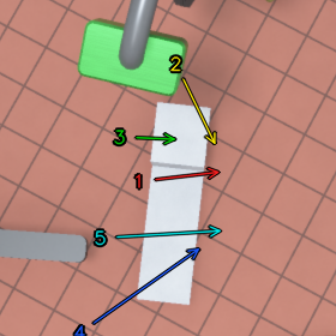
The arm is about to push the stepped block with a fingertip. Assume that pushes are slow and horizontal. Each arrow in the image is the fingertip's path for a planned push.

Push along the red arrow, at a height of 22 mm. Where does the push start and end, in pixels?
From (155, 179) to (218, 172)

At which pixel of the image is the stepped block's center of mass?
(176, 177)

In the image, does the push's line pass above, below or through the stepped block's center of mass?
Through it

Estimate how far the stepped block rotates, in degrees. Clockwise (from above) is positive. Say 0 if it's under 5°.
0
